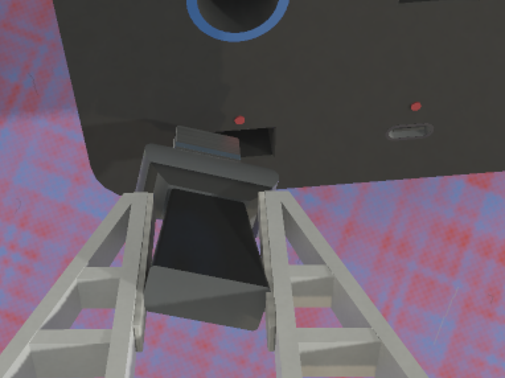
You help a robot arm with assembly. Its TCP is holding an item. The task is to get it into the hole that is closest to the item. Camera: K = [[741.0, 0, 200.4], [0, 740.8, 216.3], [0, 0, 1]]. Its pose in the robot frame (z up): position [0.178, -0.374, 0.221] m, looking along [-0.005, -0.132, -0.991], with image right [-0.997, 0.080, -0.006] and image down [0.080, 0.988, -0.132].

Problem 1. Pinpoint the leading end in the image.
[204, 144]

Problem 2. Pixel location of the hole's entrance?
[239, 145]

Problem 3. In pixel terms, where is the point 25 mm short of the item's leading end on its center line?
[204, 208]

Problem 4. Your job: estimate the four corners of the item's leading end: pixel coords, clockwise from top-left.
[178, 125], [236, 137], [229, 163], [172, 151]

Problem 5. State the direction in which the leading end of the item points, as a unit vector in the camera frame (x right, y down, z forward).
[0.00, -0.52, 0.86]

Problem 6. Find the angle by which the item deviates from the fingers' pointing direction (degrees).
7.6

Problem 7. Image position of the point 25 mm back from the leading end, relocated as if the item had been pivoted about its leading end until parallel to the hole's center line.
[213, 242]

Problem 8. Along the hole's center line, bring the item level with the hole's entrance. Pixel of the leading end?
[202, 124]

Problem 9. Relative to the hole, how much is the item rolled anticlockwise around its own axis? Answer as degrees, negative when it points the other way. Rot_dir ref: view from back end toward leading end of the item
-16.6

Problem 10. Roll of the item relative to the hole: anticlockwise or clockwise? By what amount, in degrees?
16.6° clockwise

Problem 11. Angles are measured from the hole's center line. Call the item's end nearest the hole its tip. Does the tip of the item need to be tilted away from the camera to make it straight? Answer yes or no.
no

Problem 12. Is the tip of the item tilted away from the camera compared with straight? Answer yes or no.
yes

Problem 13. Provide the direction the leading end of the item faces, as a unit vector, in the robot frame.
[-0.05, -0.62, -0.78]

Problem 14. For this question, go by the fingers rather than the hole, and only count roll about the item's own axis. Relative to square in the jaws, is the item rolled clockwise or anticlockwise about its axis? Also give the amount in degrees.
14.6° clockwise

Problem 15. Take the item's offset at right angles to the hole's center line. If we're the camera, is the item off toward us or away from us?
toward us

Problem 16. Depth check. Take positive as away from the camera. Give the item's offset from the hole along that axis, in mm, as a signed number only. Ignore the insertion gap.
-7

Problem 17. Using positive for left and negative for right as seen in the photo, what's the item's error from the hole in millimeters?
+7 mm

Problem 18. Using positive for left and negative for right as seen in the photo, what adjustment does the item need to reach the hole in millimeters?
-7 mm

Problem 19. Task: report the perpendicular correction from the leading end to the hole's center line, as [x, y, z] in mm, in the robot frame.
[-7.6, 3.6, -5.5]

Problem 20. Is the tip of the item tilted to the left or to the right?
The tip is tilted to the right.

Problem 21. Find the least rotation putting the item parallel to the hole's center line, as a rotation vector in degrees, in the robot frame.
[-18, -2, 2]
